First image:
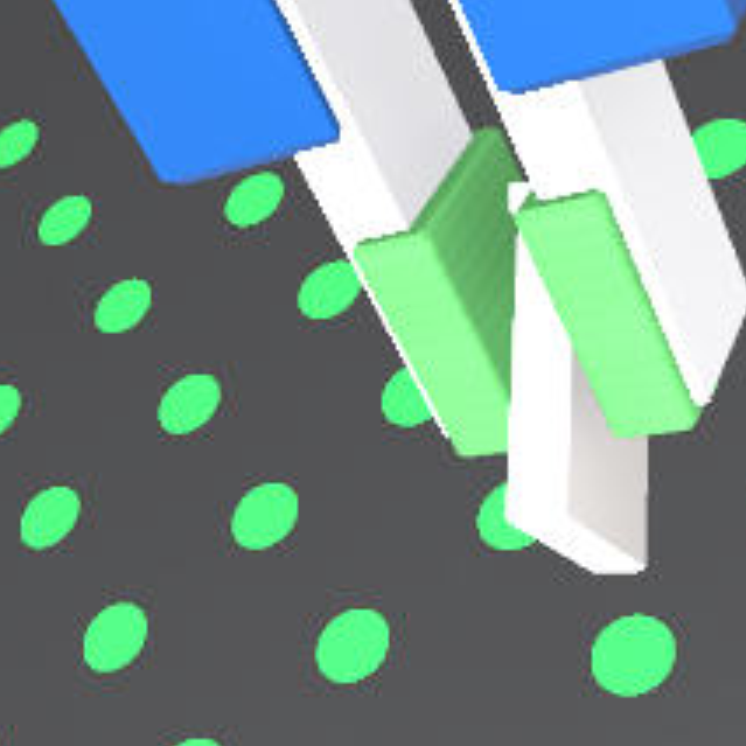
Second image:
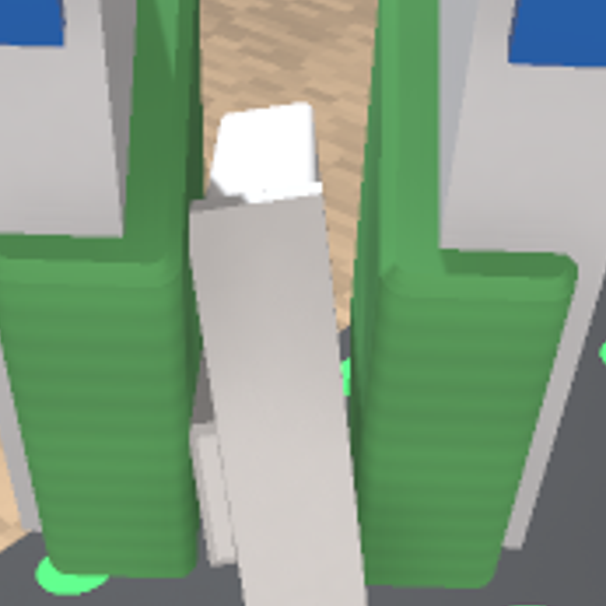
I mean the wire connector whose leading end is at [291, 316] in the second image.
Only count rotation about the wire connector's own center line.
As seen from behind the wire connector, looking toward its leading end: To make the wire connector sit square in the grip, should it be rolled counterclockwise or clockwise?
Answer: clockwise

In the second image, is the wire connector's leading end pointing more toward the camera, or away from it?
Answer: away

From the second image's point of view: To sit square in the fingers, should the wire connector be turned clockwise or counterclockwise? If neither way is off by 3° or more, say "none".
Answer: clockwise
